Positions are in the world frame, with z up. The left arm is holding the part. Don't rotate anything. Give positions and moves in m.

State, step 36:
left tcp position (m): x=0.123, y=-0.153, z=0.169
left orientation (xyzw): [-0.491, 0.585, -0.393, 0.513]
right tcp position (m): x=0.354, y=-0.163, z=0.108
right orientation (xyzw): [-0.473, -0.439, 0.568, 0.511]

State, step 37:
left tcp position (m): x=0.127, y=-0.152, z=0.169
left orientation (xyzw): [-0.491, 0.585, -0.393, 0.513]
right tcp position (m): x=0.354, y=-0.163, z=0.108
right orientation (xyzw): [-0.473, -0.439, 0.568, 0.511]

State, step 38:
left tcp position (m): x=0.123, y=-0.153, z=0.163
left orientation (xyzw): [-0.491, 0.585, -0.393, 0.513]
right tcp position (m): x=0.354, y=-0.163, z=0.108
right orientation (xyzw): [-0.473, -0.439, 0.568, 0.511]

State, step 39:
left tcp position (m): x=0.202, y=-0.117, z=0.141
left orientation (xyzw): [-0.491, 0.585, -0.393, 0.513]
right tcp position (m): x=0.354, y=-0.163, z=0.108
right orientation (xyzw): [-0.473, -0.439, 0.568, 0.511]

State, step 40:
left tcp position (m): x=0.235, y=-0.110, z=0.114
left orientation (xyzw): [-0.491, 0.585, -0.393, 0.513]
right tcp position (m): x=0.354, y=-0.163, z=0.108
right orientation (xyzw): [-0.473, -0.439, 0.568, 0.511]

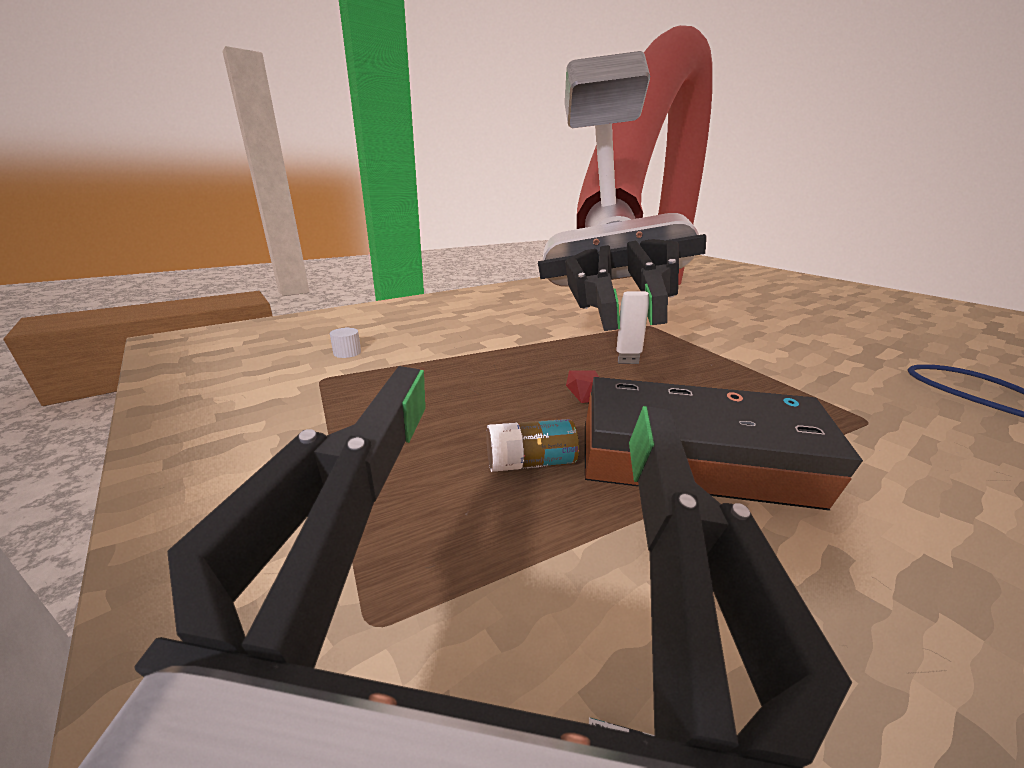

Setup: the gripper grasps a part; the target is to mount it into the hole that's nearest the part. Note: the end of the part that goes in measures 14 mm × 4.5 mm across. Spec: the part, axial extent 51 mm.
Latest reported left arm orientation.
[-0.491, 0.585, -0.393, 0.513]
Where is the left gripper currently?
x=0.235, y=-0.110, z=0.114
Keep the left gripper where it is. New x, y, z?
x=0.235, y=-0.110, z=0.114
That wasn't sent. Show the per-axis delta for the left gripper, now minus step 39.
x=0.033, y=0.007, z=-0.027
